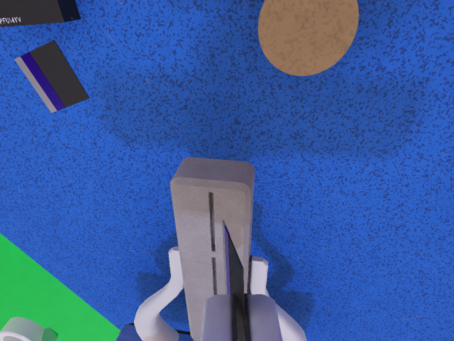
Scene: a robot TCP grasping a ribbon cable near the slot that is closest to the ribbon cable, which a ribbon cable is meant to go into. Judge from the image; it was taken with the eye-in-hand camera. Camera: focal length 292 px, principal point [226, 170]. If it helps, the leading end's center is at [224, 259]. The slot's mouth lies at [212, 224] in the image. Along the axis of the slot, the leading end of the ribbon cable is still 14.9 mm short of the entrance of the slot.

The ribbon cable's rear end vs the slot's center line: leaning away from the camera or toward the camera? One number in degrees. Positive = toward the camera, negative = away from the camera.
+21

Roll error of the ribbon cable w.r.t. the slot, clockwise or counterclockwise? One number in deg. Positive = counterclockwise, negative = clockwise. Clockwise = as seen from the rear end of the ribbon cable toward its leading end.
+2

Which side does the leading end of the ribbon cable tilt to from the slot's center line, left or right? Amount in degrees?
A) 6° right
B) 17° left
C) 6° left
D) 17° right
B

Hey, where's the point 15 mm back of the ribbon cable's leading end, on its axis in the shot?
[234, 289]

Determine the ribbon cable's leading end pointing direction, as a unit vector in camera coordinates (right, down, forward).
[-0.19, -0.28, 0.94]

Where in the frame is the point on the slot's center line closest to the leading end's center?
[202, 255]

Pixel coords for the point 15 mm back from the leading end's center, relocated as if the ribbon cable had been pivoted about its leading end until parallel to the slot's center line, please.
[215, 300]

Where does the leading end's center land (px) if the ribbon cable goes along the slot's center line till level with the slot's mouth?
[231, 228]

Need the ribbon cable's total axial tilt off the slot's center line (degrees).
26°
